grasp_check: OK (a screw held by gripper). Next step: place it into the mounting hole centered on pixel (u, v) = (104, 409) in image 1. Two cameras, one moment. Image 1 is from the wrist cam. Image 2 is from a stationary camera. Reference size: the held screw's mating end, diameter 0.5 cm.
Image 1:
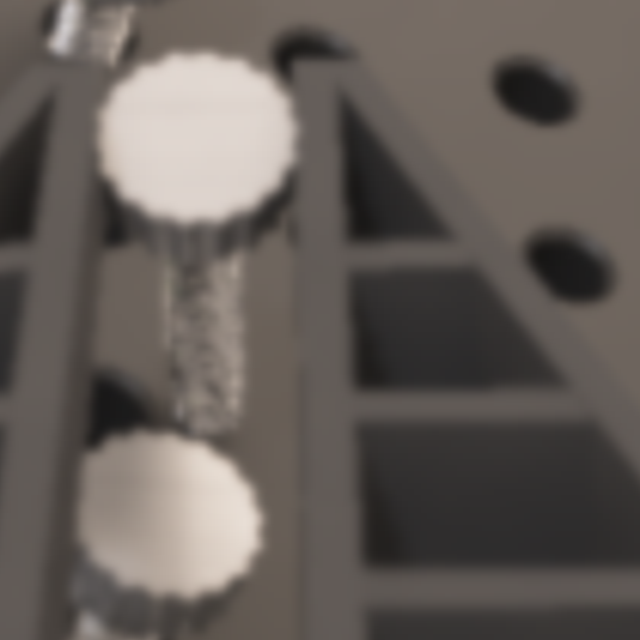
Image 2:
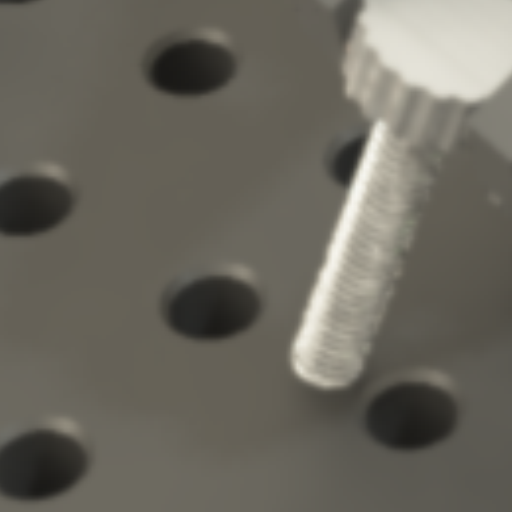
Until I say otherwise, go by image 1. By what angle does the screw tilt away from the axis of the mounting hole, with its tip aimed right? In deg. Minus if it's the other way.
12
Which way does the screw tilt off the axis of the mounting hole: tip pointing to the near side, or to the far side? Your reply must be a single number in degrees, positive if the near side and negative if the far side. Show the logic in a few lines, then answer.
Tip at [209, 406]
30 mm back along its center line: [198, 171]
If it were straight, that would be at [328, 113]
The difference has a component of 83.2 px to the near side
At about 11.52 px/mm, that's 83.2 / 11.52 = 7.2 mm
Its tail end leans asin(7.2 / 30) = 14° that way, so its tip points to the far side
So: -14
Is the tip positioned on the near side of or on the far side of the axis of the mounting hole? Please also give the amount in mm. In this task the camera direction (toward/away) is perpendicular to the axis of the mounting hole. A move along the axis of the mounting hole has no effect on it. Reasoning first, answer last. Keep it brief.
Image 1: tip at [209, 406], mounting hole at [104, 409]
Image 2: tip at [325, 362], mounting hole at [410, 409]
Let g be the gap along the axis, d the offset away from image 1's camera, and s the offset to the right in image 1
s ≈ 6.5 mm
In image 1 it looks 2.6 mm out along the axis: 0.64 g + 0.77 d - 0.02 s = 2.6
In image 2 it looks 3.9 mm out along the axis: 0.67 g - 0.34 d + 0.66 s = 3.9
Solving: g = 0.9 mm, d = 2.8 mm
So: 2.8 mm to the far side
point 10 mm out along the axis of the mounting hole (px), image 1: [138, 317]
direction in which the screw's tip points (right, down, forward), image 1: [0.01, 0.63, 0.78]
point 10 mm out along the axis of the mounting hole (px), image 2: [401, 310]
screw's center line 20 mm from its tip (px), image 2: [397, 174]
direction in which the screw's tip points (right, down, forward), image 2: [-0.35, 0.69, 0.64]
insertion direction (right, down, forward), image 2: [-0.04, 0.74, 0.67]
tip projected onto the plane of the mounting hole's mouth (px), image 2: [326, 370]
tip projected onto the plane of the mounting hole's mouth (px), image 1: [206, 414]
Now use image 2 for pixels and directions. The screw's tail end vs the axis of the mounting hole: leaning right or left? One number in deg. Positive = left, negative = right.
-18
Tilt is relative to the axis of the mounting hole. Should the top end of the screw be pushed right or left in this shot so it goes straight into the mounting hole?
Left.
